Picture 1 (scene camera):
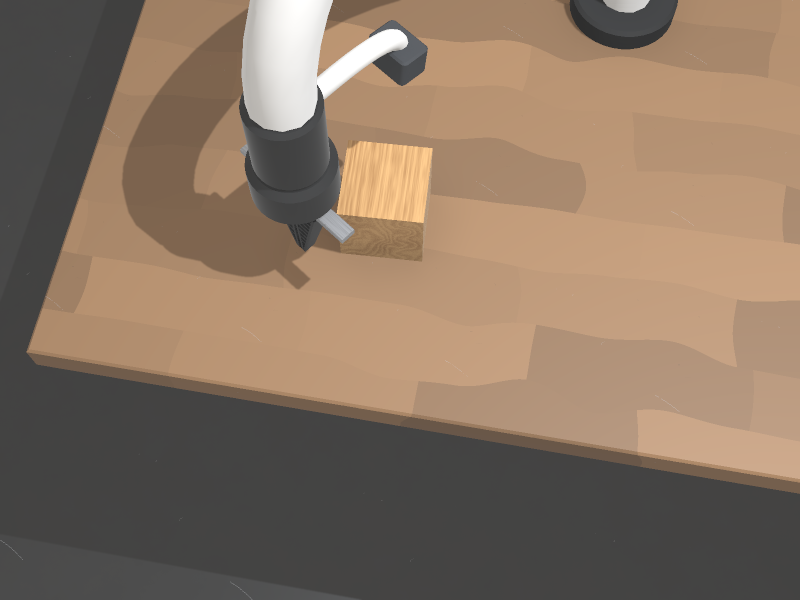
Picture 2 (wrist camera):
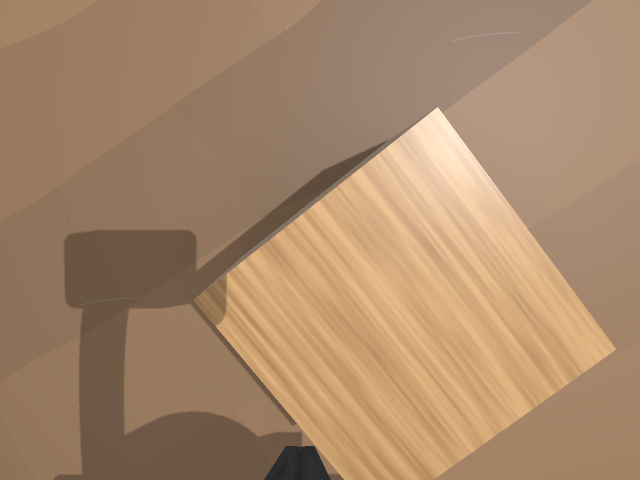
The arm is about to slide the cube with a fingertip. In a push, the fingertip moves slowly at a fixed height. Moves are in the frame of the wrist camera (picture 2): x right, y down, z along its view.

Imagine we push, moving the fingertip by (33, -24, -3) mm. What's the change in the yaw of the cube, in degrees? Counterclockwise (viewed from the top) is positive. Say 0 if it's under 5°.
20
